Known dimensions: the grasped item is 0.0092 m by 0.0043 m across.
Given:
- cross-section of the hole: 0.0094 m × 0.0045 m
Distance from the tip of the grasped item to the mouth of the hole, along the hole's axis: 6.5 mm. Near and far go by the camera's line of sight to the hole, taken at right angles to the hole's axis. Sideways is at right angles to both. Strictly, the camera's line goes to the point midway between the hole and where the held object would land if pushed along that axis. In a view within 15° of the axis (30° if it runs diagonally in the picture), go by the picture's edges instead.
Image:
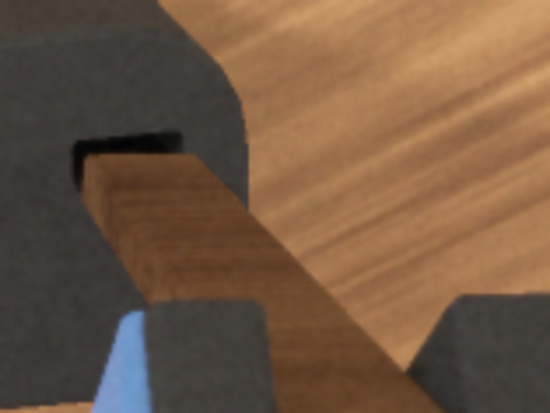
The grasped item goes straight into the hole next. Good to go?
Not yet. Twist the grasped item 5° anticlockwise, as seen from its back end. Then slide it straight in.
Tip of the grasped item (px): (140, 180)
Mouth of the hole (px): (128, 162)
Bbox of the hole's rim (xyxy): [70, 129, 185, 194]
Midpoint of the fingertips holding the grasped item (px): (315, 371)
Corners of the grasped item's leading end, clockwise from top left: (84, 155), (198, 152), (196, 206), (82, 208)
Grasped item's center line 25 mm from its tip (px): (202, 258)
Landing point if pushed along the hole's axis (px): (128, 161)
